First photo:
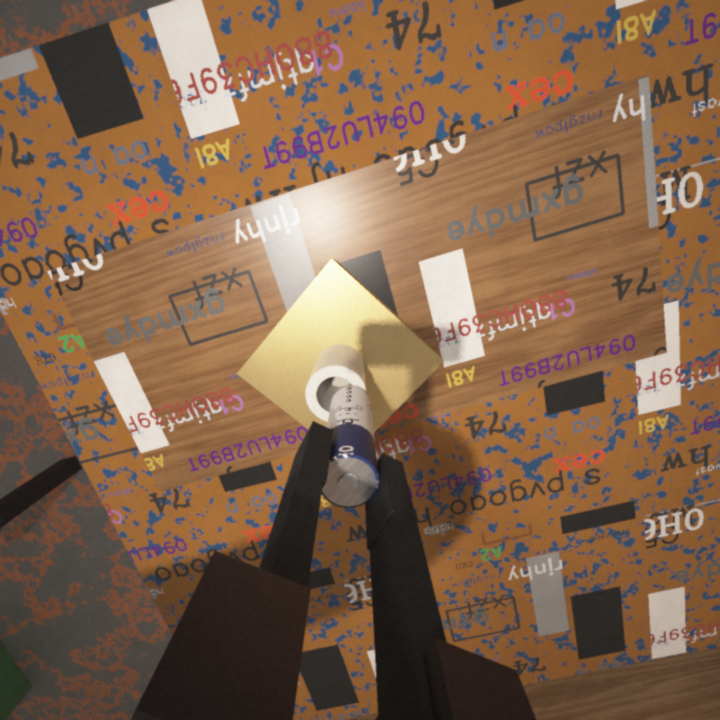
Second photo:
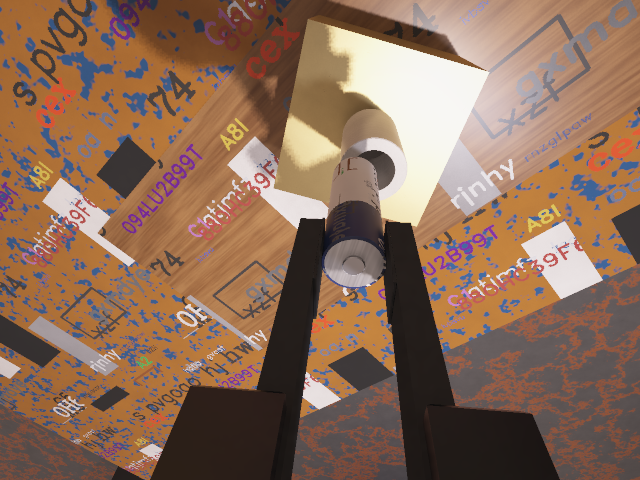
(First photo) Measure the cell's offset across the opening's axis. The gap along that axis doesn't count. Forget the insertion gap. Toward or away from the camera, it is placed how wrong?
Too far away from the camera
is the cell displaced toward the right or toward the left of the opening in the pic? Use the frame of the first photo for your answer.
toward the right
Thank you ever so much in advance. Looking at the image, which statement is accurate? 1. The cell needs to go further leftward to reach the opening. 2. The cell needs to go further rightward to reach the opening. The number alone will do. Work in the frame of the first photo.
1
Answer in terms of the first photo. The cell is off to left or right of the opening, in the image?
Right
